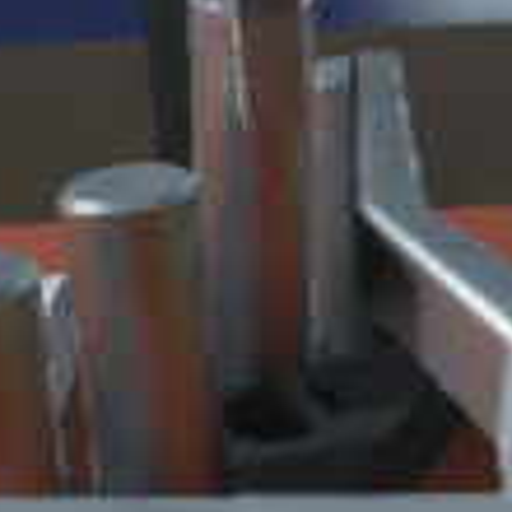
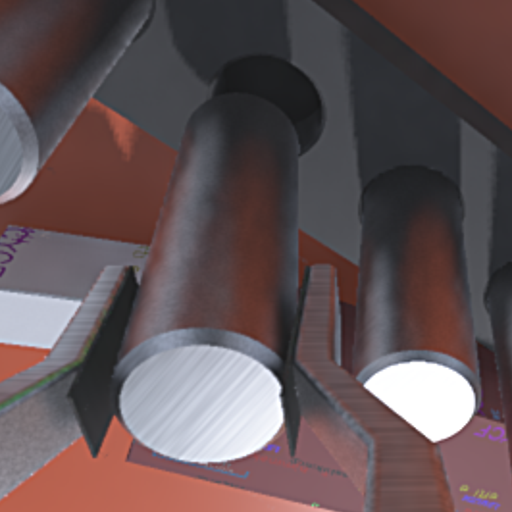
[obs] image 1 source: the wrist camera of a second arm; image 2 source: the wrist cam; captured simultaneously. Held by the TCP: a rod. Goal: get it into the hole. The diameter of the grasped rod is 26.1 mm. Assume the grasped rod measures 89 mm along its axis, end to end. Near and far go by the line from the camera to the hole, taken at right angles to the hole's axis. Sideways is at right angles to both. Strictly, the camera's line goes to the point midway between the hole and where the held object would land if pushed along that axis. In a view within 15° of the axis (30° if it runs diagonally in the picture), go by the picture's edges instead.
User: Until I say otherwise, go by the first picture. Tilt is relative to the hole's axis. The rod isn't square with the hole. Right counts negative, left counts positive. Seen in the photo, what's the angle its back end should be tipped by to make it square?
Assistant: 3.8°

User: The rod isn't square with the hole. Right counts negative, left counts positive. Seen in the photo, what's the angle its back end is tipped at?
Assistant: -3.8°

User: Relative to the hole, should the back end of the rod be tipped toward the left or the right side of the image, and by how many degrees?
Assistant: Toward the left side, 3.8 degrees

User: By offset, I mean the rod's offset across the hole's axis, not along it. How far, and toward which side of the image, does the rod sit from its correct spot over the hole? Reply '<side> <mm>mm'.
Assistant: left 4.2mm

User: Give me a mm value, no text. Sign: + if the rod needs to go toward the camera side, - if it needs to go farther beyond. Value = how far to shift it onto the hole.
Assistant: 4.3

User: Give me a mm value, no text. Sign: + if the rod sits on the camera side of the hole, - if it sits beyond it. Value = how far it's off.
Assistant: -4.3

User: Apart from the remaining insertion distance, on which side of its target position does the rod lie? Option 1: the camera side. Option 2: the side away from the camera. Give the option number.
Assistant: 2

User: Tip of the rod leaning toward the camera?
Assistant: No
